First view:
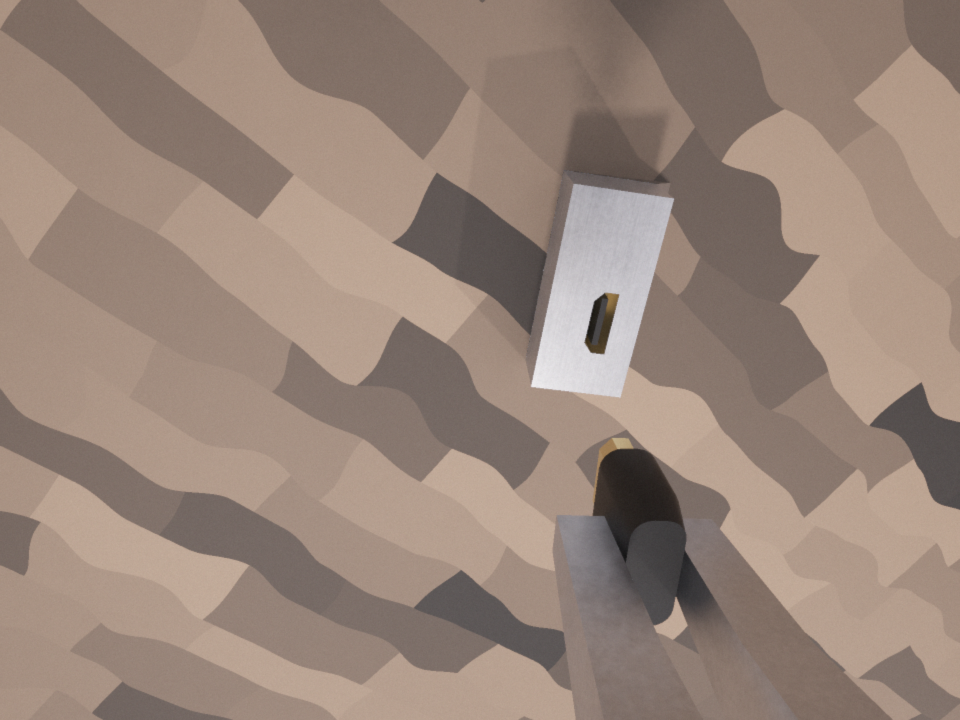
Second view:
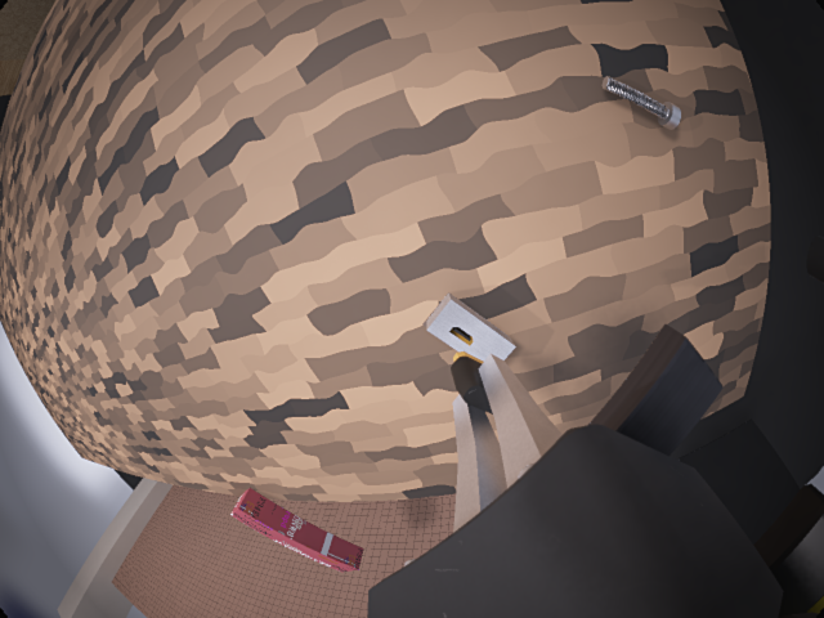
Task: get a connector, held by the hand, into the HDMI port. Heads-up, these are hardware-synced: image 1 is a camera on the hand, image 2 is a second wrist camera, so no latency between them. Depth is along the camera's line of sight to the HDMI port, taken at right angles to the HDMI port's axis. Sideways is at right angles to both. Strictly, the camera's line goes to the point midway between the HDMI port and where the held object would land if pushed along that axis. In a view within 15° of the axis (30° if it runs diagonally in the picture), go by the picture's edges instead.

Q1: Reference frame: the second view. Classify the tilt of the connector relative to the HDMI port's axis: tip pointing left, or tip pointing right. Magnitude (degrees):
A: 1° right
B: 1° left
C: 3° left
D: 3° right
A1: C
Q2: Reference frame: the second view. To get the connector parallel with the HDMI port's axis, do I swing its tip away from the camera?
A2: Yes
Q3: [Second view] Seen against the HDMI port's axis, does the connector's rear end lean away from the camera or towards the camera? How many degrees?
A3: Away, 4°
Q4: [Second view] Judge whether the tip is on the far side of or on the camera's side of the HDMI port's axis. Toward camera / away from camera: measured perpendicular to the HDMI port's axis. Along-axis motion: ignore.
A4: Camera's side
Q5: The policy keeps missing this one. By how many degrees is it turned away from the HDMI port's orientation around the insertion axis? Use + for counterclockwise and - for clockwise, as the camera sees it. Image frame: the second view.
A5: 5°
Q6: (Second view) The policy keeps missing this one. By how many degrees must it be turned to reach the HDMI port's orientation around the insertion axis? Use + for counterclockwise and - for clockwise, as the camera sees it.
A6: -5°
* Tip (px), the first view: (609, 474)
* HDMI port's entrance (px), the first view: (600, 323)
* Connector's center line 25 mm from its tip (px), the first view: (649, 568)
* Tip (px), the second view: (470, 360)
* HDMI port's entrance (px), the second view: (462, 335)
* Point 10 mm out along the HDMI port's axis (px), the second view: (464, 343)
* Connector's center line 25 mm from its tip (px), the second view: (486, 398)
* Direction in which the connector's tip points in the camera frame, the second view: [-0.04, -0.35, 0.93]
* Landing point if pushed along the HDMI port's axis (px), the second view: (457, 318)
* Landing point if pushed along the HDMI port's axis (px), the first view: (566, 352)
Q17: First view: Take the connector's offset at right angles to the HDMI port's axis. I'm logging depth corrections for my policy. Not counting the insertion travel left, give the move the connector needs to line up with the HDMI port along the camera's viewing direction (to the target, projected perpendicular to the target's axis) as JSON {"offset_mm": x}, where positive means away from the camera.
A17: {"offset_mm": -3}
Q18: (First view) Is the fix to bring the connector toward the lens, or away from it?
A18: Toward the lens, 3 mm.
